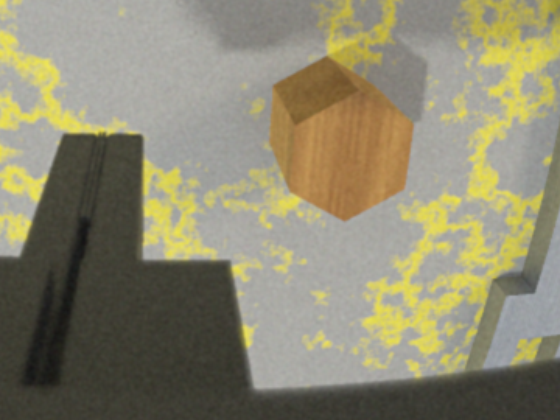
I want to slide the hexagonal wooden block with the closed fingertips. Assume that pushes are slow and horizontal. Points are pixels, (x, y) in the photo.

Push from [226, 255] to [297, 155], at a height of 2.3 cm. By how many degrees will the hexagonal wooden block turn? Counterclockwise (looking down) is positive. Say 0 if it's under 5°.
-29
